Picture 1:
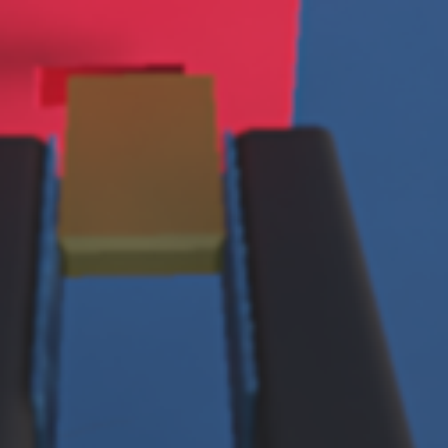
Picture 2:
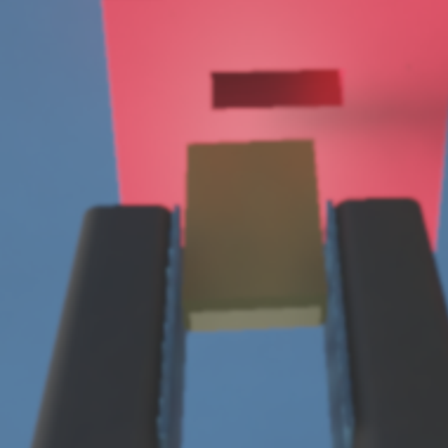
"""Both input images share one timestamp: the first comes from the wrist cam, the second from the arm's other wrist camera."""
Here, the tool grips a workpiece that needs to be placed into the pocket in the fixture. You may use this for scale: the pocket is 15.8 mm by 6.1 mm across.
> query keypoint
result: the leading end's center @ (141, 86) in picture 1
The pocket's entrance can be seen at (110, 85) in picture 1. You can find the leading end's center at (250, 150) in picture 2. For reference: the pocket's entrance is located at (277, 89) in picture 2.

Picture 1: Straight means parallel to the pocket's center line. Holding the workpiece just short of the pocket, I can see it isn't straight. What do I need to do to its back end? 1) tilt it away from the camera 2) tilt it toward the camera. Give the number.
1

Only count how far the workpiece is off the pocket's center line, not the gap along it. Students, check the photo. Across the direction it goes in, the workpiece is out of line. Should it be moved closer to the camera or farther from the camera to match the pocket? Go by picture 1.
Farther

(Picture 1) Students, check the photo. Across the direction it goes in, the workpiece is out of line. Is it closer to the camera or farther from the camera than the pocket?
Closer

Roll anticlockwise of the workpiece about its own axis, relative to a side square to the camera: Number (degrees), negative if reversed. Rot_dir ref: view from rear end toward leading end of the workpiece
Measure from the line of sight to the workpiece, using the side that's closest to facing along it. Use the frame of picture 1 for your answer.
+1

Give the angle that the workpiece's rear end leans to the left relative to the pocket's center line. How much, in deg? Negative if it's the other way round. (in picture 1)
+1

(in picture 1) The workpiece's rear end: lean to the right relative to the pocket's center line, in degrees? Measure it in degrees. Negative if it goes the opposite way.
-1
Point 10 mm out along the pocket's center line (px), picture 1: (109, 164)
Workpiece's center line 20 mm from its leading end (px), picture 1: (141, 258)
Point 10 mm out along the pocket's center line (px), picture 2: (280, 156)
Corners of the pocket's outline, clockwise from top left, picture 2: (210, 71), (345, 68), (343, 106), (211, 110)
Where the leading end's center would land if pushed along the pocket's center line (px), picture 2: (250, 120)
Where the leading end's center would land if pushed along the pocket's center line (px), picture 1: (141, 52)

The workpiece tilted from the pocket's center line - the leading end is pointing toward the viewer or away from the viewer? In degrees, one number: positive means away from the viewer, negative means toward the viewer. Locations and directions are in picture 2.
-3

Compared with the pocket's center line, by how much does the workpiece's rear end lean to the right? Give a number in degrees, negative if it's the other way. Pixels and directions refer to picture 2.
+1

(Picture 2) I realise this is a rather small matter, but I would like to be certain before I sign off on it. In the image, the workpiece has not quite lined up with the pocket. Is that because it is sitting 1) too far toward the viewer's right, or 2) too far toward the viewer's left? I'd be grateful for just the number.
2

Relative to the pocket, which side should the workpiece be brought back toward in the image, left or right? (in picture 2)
Right
